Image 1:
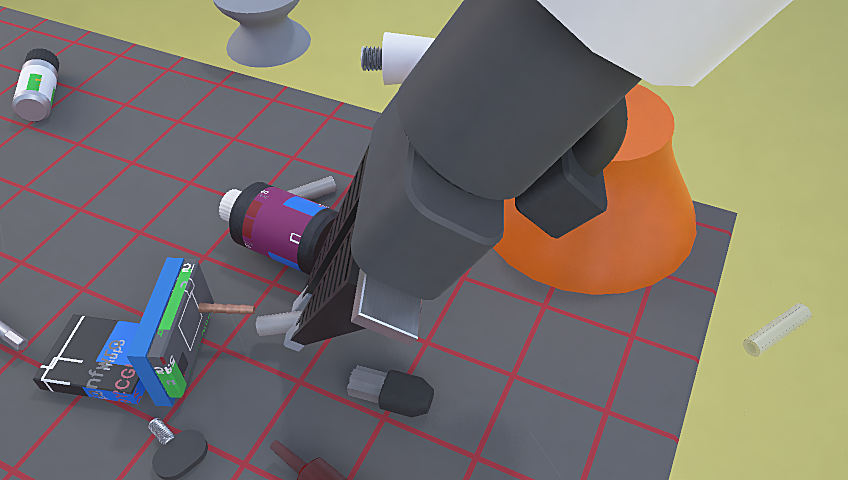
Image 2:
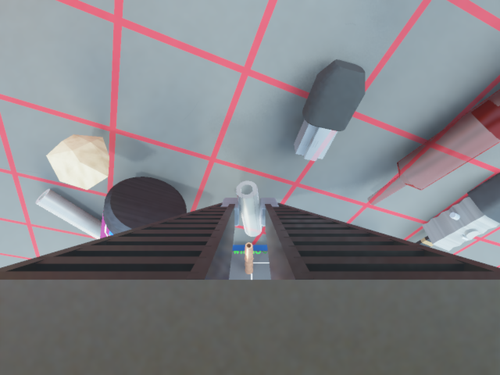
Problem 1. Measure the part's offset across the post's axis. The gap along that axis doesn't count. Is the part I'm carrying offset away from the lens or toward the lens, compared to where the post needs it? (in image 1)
It's offset away from the lens.
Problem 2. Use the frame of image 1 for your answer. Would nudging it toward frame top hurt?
No
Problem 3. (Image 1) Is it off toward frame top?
No
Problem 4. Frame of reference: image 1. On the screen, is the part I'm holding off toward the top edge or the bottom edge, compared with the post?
bottom
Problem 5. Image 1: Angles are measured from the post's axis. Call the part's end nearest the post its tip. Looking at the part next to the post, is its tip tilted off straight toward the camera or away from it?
Its tip is tilted off away from the camera.
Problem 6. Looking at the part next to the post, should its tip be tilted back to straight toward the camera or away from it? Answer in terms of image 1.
Its tip should be tilted back toward the camera.
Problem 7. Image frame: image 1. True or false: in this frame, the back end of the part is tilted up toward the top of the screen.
True
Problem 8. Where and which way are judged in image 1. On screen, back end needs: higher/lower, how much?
Lower, 9.7°
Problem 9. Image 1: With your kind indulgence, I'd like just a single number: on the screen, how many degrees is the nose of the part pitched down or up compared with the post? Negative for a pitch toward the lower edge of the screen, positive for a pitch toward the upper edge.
-9.7°
